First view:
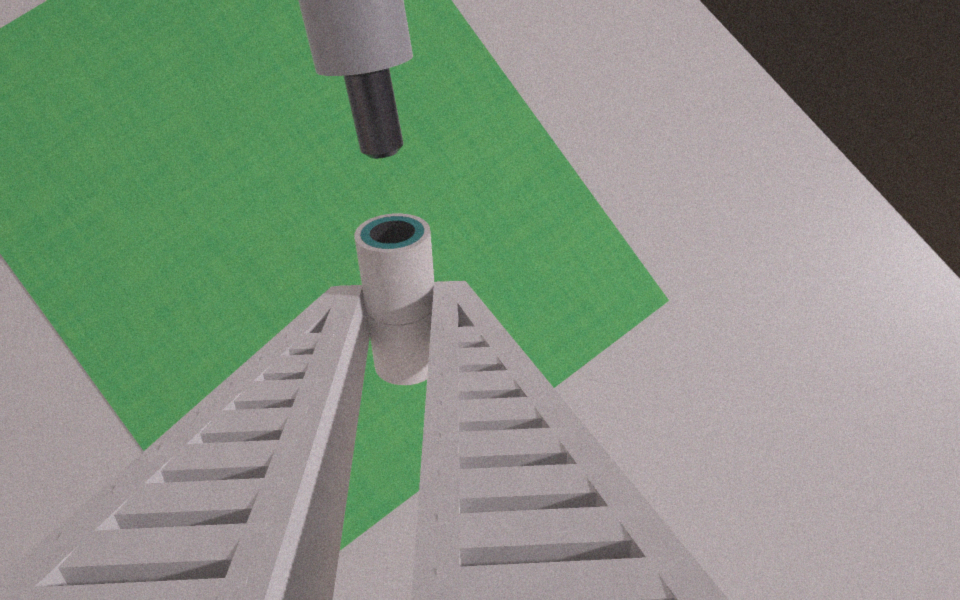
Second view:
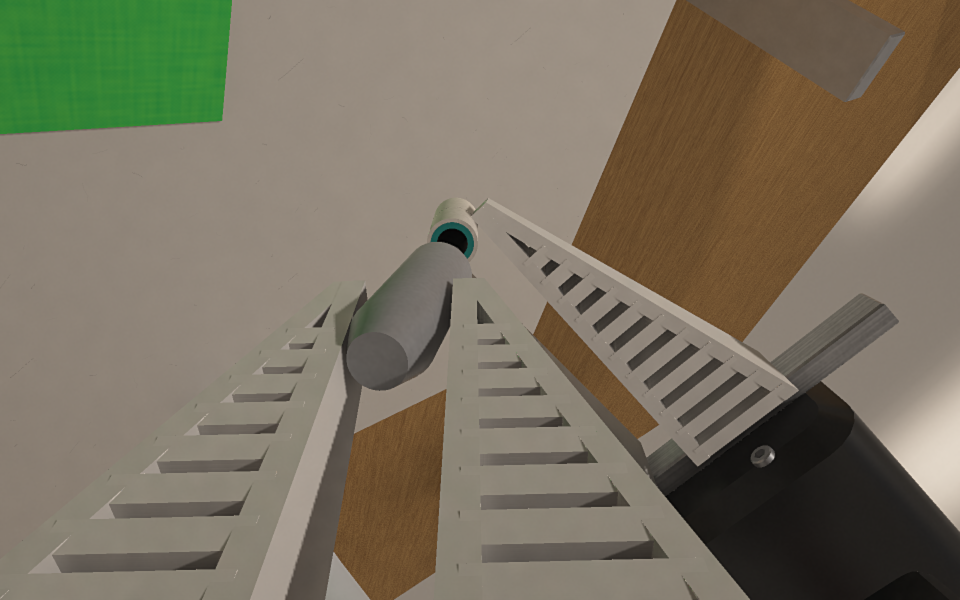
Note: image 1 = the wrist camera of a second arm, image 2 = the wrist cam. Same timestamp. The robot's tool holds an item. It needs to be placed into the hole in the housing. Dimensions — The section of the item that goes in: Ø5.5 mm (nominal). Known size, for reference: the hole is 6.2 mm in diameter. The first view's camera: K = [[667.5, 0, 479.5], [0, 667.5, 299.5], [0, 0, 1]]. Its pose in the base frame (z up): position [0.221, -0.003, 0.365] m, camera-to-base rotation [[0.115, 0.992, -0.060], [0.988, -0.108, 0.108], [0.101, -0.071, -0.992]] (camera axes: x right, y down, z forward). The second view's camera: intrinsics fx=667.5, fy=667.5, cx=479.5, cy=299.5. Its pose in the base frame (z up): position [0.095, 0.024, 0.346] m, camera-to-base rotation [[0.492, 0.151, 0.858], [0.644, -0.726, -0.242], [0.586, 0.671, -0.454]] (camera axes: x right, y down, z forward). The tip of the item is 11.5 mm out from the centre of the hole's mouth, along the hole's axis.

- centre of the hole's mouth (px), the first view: [392, 232]
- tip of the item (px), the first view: [383, 153]
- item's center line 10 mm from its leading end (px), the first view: [366, 71]
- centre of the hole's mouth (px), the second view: [452, 243]
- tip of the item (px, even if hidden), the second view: [450, 258]
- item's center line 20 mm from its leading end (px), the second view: [427, 290]
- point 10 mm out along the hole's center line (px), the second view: [450, 256]
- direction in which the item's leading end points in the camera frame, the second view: [0.14, -0.31, 0.94]
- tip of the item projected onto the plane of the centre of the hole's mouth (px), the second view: [452, 243]
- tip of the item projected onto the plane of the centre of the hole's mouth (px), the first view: [392, 232]
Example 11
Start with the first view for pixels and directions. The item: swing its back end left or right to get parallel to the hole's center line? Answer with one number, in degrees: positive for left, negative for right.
-5
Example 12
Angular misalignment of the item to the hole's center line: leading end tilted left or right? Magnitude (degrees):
5 degrees right
